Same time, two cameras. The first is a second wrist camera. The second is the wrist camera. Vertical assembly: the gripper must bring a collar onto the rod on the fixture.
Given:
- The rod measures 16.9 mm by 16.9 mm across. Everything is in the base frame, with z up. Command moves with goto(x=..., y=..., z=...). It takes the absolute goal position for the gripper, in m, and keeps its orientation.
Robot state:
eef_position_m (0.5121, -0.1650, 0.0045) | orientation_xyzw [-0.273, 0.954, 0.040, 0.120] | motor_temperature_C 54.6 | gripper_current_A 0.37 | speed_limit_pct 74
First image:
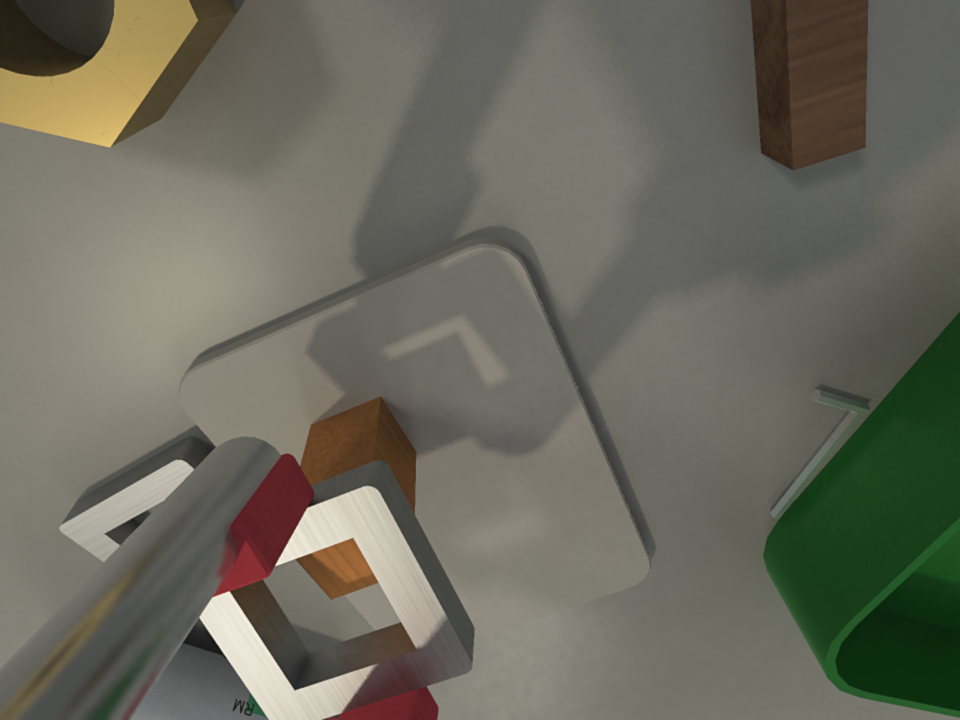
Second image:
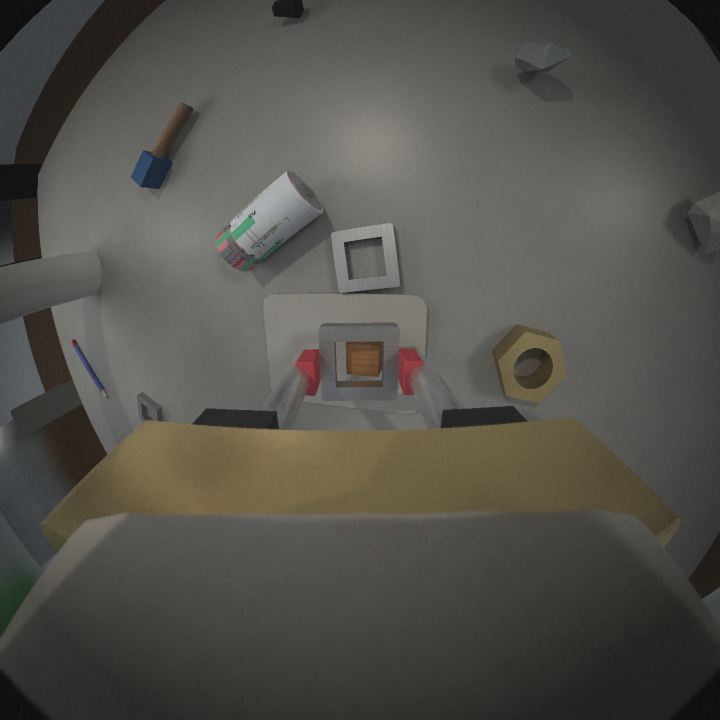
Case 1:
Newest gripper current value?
0.37 A
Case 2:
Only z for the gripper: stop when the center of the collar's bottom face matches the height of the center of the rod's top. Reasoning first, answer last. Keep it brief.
Now at (0.5121, -0.1650, 0.0045)
Move by (0.0000, 0.0000, -0.0048)
x: 0.5121 + 0.0000 = 0.5121
y: -0.1650 + 0.0000 = -0.1650
z: 0.0045 - 0.0048 = -0.0003
So: goto(x=0.5121, y=-0.1650, z=-0.0003)
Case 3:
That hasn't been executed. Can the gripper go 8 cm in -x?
goto(x=0.4321, y=-0.1650, z=0.0045)
